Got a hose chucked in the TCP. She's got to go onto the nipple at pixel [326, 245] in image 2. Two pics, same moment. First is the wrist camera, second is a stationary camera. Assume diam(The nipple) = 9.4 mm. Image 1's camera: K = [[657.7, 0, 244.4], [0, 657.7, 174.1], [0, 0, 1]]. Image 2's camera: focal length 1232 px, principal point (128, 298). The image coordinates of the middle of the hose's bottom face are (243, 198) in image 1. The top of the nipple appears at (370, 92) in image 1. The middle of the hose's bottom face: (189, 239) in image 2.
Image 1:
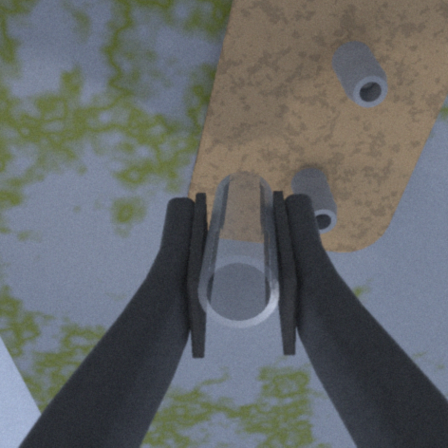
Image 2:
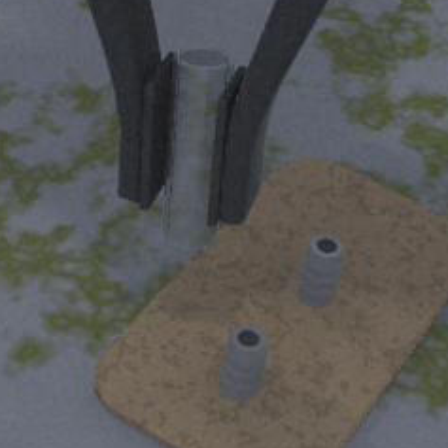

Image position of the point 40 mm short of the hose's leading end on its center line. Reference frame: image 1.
(238, 288)

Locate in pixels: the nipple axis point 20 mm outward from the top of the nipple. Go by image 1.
(399, 141)

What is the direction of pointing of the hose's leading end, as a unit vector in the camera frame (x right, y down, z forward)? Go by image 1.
[0.02, -0.31, 0.95]

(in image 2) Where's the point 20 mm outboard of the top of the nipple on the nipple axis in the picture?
(343, 181)

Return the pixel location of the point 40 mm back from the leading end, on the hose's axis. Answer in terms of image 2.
(203, 63)

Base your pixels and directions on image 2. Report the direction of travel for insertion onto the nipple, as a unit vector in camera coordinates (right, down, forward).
[-0.06, 0.66, 0.75]

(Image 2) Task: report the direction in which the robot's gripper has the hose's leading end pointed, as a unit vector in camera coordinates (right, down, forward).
[-0.05, 0.86, 0.51]

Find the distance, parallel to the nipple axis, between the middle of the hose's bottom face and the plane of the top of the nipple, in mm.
8.3 mm

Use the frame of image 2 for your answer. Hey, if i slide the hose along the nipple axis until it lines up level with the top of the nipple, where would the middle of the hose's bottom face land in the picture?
(185, 265)

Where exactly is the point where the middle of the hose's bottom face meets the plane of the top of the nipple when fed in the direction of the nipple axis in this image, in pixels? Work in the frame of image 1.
(239, 176)

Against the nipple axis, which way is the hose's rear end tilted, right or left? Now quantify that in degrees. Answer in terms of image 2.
left, 4°

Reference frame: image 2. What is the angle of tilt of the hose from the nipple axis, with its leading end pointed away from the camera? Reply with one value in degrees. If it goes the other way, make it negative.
-17

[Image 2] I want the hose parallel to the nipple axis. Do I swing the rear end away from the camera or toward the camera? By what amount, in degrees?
toward, 17°

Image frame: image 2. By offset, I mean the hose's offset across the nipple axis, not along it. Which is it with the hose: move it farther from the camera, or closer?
Move it farther from the camera, 14.7 mm.

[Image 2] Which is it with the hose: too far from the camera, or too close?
Too close to the camera, 14.7 mm.
